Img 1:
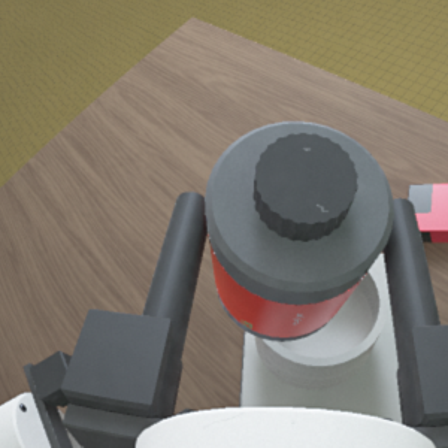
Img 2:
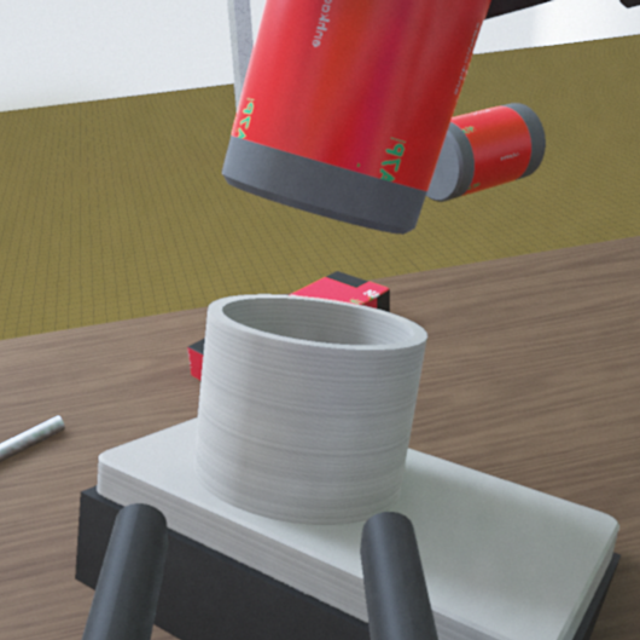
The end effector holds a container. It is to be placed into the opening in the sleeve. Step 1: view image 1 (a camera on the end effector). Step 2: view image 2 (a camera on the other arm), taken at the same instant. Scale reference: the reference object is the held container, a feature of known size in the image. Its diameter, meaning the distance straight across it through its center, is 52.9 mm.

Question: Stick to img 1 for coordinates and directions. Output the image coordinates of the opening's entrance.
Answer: (319, 300)

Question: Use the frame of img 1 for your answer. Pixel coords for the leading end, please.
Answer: (280, 280)

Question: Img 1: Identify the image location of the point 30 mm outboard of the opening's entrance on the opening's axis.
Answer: (323, 273)

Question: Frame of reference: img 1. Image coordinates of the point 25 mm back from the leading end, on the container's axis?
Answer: (285, 260)

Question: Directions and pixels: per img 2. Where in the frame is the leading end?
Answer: (316, 207)

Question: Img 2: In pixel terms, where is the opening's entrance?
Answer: (317, 318)

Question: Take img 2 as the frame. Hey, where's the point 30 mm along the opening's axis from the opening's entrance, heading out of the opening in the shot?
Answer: (330, 218)

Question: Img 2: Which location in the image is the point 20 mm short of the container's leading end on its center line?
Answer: (338, 131)

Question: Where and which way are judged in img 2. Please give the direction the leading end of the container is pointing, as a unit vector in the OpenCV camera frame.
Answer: [-0.27, 0.93, 0.26]

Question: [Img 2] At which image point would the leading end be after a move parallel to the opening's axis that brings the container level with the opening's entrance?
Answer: (300, 330)

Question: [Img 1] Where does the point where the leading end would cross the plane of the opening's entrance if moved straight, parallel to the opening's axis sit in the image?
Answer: (281, 309)

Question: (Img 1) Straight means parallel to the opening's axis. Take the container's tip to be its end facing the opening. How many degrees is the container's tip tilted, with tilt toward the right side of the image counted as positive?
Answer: -5.2°

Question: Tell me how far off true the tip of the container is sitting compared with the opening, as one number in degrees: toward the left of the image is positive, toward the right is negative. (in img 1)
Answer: 5.2°

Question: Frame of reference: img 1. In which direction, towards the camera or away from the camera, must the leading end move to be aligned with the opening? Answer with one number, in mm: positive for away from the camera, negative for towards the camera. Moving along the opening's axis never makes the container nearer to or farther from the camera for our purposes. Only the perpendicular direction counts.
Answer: 6.1

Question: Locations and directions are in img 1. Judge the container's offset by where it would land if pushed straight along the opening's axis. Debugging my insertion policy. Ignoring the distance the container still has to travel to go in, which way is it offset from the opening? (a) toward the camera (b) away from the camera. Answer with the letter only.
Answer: a

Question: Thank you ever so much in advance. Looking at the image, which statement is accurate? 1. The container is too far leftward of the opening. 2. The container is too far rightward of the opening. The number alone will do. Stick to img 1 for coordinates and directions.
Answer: 1

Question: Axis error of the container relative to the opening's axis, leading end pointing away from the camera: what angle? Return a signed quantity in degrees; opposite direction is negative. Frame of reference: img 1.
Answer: 7.7

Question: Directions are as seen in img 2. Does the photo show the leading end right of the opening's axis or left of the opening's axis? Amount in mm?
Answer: 4.3 mm left

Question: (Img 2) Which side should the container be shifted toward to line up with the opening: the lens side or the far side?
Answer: the far side

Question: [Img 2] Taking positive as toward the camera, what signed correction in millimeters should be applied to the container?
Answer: -18.1 mm
